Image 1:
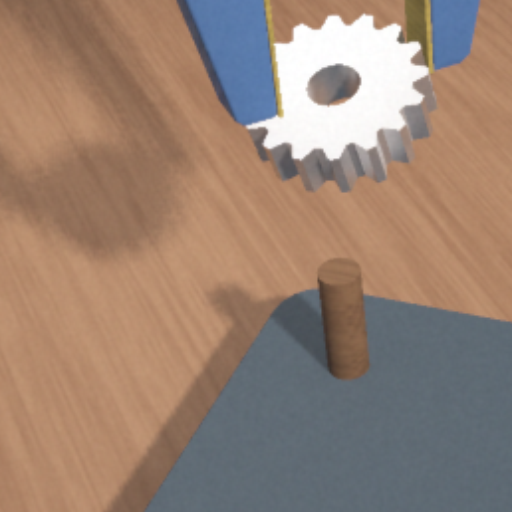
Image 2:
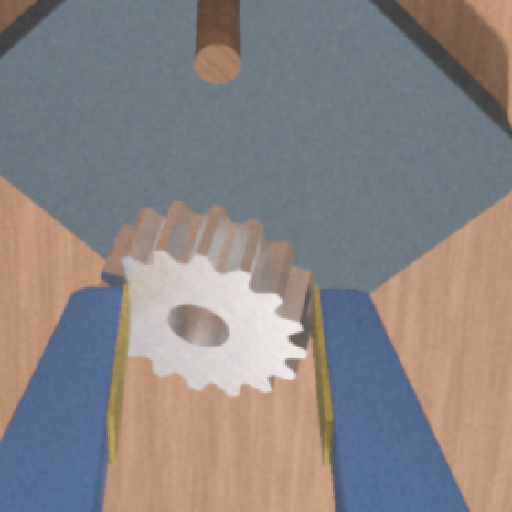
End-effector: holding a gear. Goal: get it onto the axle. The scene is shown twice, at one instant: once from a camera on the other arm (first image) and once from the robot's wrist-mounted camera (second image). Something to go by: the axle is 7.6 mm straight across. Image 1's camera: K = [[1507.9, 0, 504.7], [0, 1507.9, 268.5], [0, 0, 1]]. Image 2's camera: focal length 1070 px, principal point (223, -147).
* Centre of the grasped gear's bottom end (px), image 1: (345, 118)
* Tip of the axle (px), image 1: (338, 271)
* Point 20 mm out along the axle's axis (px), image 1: (328, 176)
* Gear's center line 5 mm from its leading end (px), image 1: (337, 97)
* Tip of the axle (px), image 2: (217, 64)
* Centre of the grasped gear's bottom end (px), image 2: (213, 275)
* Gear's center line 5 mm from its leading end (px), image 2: (203, 307)
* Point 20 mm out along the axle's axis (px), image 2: (216, 137)
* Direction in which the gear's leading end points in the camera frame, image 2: [0.25, -0.51, 0.82]
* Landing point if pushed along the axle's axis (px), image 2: (216, 116)
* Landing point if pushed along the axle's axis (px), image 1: (362, 304)
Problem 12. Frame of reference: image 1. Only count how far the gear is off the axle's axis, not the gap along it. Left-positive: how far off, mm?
-3 mm
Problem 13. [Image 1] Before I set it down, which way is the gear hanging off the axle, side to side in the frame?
Right
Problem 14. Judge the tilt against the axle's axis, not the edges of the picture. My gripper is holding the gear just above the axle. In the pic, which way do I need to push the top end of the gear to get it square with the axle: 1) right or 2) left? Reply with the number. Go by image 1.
1
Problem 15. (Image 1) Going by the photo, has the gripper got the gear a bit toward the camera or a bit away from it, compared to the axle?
A bit toward the camera, 9 mm.
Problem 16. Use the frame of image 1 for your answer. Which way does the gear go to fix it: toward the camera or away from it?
Away from the camera, 9 mm.
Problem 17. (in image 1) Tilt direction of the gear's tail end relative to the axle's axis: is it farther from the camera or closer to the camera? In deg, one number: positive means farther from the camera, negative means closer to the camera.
-15
